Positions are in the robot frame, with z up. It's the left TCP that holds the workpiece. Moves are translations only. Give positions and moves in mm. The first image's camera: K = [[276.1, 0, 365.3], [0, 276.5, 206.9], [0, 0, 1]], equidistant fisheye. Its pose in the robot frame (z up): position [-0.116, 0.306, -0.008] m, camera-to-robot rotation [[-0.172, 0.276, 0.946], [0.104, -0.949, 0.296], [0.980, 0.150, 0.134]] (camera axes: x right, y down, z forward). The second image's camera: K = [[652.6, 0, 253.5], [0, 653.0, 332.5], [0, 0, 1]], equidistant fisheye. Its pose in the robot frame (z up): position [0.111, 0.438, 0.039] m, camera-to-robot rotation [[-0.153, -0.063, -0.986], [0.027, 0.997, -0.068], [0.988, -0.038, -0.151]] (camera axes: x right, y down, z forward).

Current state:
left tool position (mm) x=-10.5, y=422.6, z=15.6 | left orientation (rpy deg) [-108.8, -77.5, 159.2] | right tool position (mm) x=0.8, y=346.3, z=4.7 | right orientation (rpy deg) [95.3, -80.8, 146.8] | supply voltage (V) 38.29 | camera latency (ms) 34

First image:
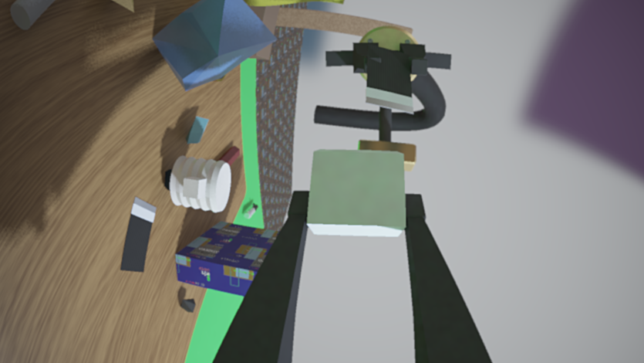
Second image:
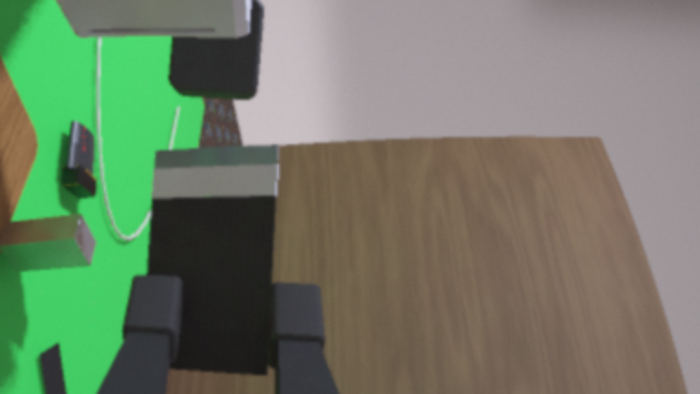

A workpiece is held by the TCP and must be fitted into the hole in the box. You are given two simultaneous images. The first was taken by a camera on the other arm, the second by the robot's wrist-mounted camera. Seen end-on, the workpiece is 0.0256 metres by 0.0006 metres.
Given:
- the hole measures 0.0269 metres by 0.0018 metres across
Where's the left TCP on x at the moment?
-10.5
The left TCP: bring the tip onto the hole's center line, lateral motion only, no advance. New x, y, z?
x=-9.6, y=421.2, z=-0.2
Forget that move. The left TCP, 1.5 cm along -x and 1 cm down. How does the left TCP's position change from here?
x=-15.0, y=0.0, z=-10.0
